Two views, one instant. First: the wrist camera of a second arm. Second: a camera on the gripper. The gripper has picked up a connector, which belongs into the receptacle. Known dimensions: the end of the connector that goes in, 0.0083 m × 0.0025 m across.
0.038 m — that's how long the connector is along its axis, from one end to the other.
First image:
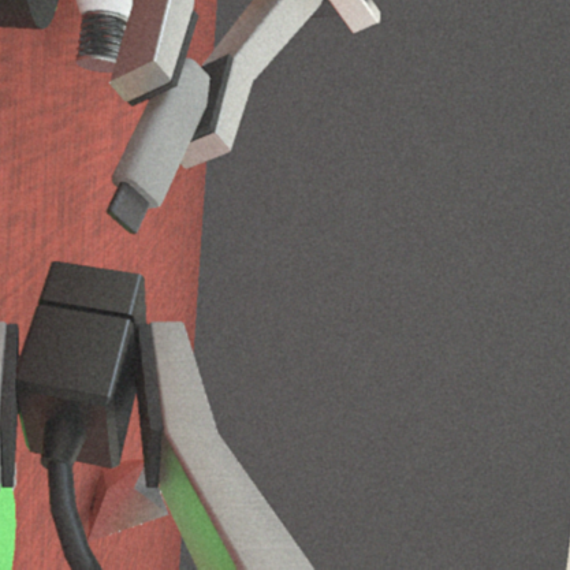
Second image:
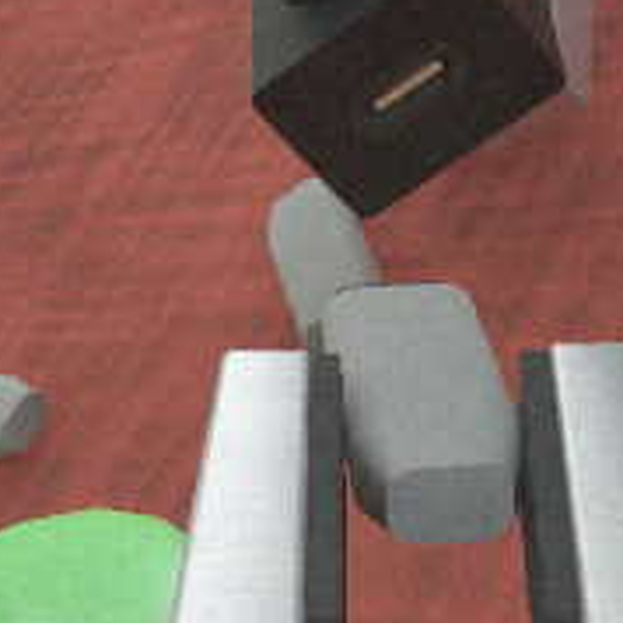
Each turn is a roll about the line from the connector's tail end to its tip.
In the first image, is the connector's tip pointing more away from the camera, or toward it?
Toward

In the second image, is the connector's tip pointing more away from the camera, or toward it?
Away
